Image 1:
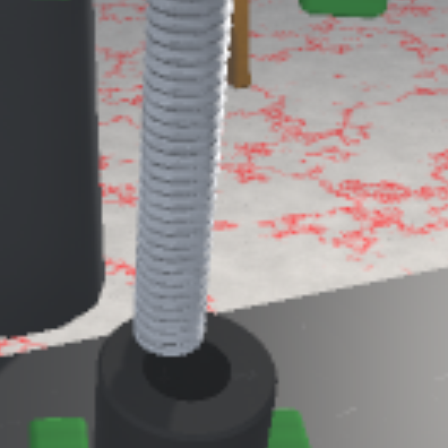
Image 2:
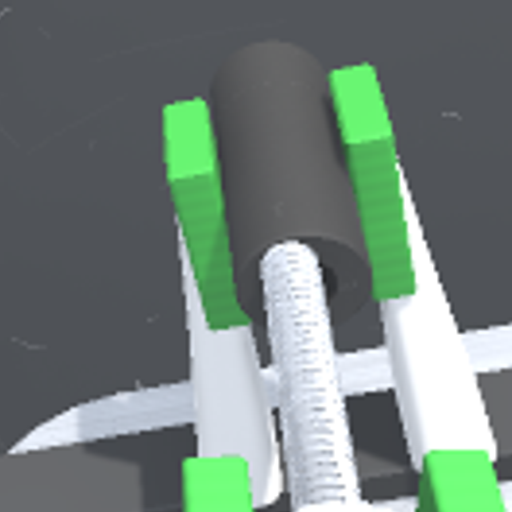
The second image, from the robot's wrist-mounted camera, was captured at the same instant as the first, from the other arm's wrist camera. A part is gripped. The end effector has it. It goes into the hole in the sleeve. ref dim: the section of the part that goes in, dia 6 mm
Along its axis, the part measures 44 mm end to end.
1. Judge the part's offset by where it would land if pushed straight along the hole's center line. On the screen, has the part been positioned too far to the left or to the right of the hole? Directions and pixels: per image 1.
It has been positioned too far to the left.
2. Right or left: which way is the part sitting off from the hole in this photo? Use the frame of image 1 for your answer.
left
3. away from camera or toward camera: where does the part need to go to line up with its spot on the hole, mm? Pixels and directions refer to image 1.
toward camera, 3.4 mm
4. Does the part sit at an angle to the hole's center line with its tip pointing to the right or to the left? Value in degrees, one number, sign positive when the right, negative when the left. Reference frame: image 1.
+1
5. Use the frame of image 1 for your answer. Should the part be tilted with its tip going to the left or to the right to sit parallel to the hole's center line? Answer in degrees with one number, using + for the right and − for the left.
-1
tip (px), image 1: (168, 333)
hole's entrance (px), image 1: (186, 367)
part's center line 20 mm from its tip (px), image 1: (180, 137)
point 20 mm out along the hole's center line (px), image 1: (206, 175)
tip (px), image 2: (289, 263)
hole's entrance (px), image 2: (304, 286)
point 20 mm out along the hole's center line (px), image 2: (330, 429)
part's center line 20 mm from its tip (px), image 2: (310, 402)
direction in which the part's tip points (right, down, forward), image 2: [0.03, -0.58, 0.81]
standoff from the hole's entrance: 0.2 mm
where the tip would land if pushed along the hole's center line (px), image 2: (289, 262)
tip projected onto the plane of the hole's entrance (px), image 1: (168, 334)
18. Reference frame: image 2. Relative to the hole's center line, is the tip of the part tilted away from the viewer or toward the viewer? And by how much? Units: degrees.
2° away
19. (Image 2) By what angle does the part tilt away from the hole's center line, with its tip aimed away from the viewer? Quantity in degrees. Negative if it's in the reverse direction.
+2
